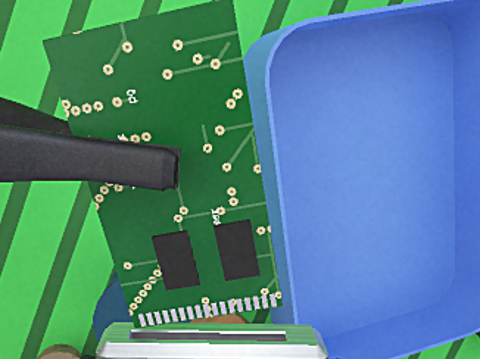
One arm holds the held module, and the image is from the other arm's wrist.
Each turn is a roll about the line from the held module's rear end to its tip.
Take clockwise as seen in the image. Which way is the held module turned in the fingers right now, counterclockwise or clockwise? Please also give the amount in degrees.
Counterclockwise, 8 degrees
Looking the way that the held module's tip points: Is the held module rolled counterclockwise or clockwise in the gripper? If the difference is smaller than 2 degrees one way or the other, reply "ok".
Counterclockwise
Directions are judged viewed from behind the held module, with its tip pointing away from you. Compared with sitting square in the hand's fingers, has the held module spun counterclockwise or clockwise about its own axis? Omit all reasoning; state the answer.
Counterclockwise
